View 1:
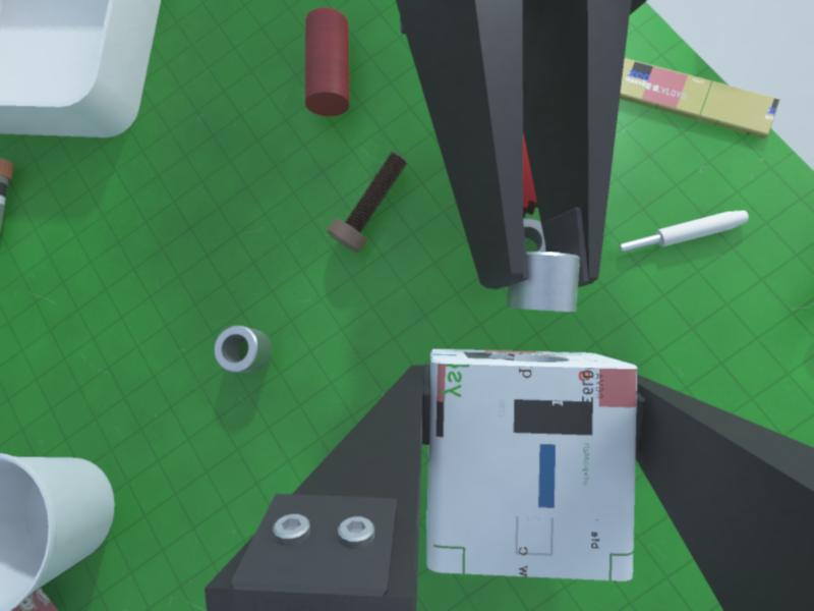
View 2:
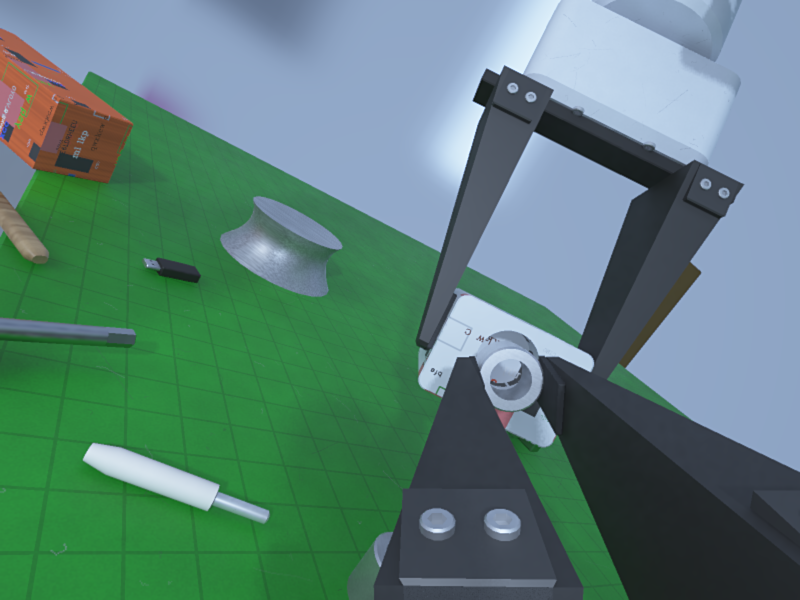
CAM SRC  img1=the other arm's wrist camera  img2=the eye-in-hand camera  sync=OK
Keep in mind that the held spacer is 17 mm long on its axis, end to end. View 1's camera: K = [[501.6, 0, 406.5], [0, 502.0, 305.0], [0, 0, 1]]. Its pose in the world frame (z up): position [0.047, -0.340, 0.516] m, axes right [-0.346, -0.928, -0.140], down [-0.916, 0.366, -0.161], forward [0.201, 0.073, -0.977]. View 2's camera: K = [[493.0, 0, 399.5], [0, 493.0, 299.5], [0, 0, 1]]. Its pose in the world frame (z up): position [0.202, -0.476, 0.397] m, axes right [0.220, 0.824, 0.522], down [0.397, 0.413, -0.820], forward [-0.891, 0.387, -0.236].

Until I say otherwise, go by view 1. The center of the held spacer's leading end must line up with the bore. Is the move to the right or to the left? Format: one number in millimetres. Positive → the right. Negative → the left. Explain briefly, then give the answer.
Leading end at x=540, y=309, bore at x=528, y=357
Gap along the axis ≈ 15.3 mm
Pushed straight in, it lands at x=539, y=357
Its miss has a component of 10.7 px to the right
Scale that way ≈ 3.28 px/mm
Offset = 10.7 / 3.28 = 3.3 mm
So: -3.3
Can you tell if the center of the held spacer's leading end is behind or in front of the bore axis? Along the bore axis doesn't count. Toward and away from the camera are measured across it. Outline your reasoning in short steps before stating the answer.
View 1: leading end at x=540, y=309, bore at x=528, y=357
View 2: leading end at x=502, y=370, bore at x=507, y=362
Let g be the gap along the axis, d the offset away from view 1's camera, and s the offset to the right in view 1
s ≈ 3.3 mm
In view 1 it looks 15.5 mm out along the axis: 1.0 g + 0.09 d = 15.5
In view 2 it looks -3.3 mm across the axis (right is positive): -0.99 d - 0.16 s = -3.3
Solving: g = 15.2 mm, d = 2.8 mm
So: Behind
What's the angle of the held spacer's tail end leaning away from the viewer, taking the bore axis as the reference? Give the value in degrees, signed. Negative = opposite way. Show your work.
If it were straight, the held spacer would be seen about 90° from end-on
It's seen about 89° from end-on
Its tail end leans 90 - 89 = 1° toward the viewer, so its leading end points away from the viewer
So: -1
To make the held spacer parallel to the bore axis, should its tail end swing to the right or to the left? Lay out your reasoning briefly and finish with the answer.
Leading end at x=540, y=309
10 mm back along its center line: x=542, y=277
If it were straight, that would be at x=541, y=277
The difference has a component of 1.4 px to the right
At about 3.27 px/mm, that's 1.4 / 3.27 = 0.4 mm
Its tail end leans asin(0.4 / 10) = 2° that way, so its leading end points to the left
So: Left
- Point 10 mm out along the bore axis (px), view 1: x=529, y=325
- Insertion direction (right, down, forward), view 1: [-0.02, 1.00, 0.00]
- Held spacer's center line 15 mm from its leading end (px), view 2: x=509, y=378
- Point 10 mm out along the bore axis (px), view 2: x=512, y=367
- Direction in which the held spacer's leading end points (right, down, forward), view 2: [0.06, -0.03, 1.00]
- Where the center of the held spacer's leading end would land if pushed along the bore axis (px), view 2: x=496, y=362
